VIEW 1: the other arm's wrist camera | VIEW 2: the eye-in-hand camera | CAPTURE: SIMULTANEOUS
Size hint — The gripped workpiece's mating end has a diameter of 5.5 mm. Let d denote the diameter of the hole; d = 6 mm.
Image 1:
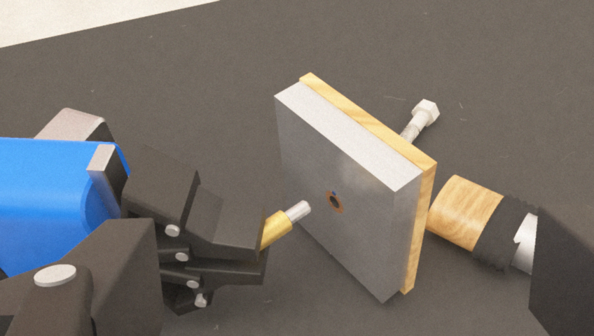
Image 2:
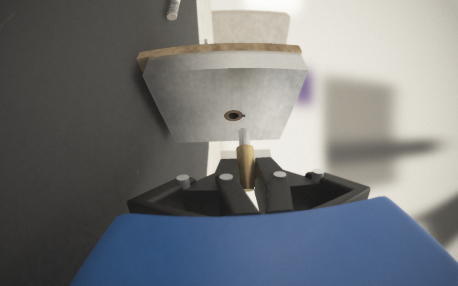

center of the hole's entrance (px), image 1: [334, 202]
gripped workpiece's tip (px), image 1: [307, 205]
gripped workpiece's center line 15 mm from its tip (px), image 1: [277, 225]
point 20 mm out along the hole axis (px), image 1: [295, 228]
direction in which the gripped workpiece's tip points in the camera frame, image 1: [0.78, -0.49, 0.38]
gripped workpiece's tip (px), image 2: [243, 129]
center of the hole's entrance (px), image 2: [233, 115]
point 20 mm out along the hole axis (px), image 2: [235, 147]
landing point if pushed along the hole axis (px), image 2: [241, 112]
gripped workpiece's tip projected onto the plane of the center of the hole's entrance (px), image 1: [329, 190]
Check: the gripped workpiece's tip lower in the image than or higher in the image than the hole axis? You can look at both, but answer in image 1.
higher
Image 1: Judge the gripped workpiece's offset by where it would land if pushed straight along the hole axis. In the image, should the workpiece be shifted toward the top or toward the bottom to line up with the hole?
Toward the bottom
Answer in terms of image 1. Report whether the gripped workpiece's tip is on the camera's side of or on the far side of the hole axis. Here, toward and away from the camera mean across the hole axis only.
camera's side
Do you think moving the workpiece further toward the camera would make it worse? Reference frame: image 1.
Yes
